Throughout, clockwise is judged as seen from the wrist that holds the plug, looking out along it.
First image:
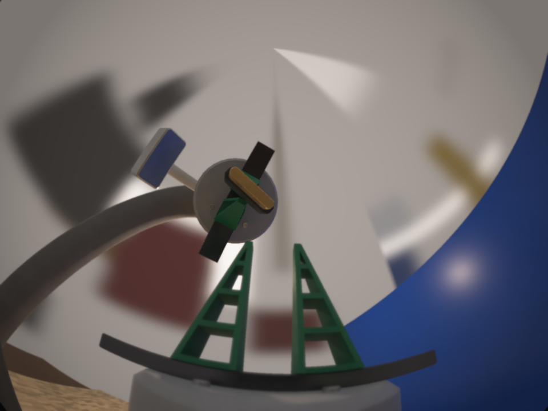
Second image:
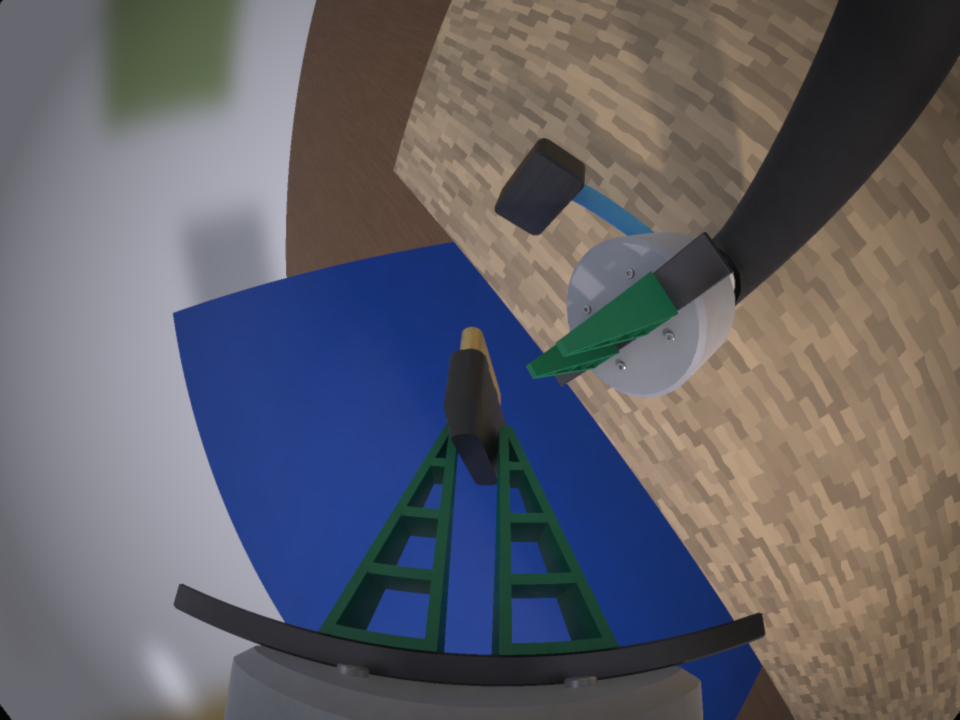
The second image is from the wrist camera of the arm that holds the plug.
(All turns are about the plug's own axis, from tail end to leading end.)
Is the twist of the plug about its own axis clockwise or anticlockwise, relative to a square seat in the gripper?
Anticlockwise

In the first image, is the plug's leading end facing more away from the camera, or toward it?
Toward

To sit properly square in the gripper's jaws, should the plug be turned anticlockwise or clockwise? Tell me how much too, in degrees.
14.5 deg clockwise
